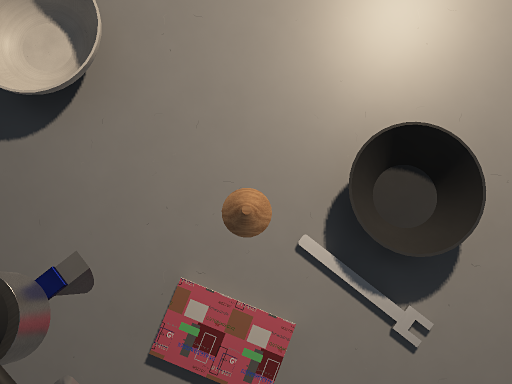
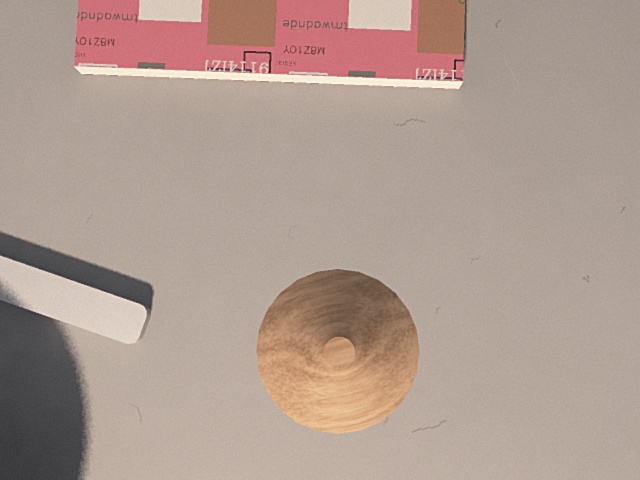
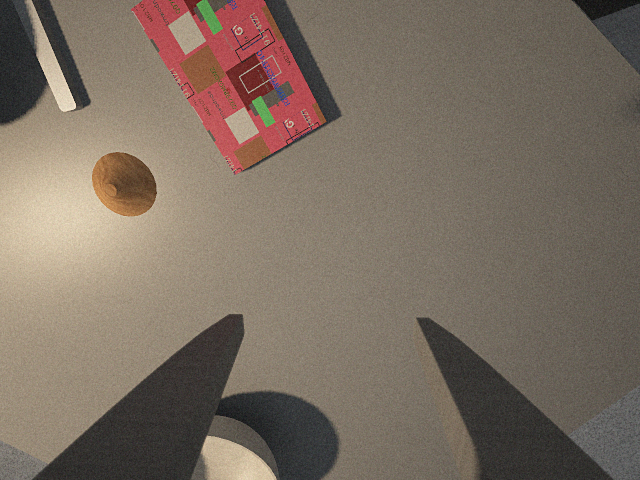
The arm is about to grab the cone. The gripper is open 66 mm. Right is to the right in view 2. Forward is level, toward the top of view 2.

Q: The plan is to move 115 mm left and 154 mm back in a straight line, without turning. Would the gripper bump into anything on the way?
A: No.
